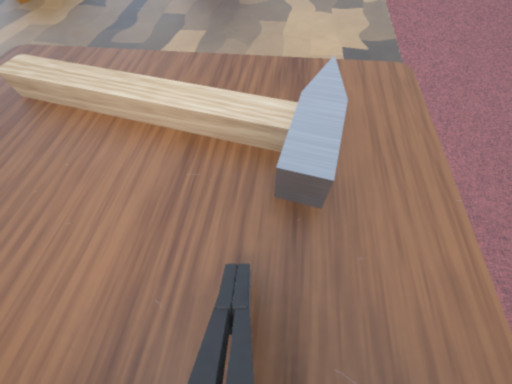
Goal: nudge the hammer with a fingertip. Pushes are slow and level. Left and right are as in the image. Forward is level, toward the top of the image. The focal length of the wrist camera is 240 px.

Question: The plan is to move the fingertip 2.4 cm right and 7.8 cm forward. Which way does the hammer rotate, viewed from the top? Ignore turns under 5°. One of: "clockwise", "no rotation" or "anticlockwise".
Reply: no rotation

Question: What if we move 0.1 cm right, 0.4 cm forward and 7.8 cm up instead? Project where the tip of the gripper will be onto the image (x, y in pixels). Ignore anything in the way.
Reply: [204, 131]

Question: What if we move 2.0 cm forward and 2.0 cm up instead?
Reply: [235, 213]

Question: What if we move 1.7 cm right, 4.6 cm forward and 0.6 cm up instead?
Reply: [274, 178]
